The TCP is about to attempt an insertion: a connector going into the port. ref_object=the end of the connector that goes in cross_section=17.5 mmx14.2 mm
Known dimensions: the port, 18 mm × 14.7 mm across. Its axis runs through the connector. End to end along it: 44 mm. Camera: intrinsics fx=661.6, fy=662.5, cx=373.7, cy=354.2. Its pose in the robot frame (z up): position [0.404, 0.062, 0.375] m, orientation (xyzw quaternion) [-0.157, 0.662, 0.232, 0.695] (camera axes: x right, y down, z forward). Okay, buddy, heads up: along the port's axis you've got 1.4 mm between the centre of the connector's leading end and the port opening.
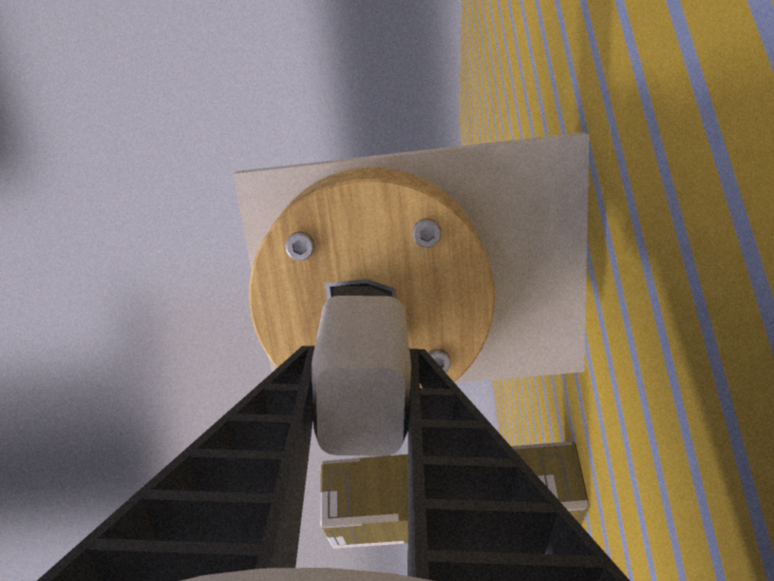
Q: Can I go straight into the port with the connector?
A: Not yet. Turn the connector 7° anticlockwise, as seen from its back end. Then push it straight in.
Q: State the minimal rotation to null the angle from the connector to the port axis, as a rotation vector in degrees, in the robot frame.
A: [0, 2, 1]
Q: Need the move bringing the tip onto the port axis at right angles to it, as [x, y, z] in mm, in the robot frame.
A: [0.0, 0.0, 0.0]
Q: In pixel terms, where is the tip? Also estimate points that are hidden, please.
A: [364, 320]
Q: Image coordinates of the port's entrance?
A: [364, 318]
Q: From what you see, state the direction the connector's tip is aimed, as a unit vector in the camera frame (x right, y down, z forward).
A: [0.00, -0.42, 0.91]
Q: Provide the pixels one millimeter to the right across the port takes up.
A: 4.1
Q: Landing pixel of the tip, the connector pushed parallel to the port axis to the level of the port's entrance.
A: [364, 318]
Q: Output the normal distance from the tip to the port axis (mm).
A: 0.0 mm
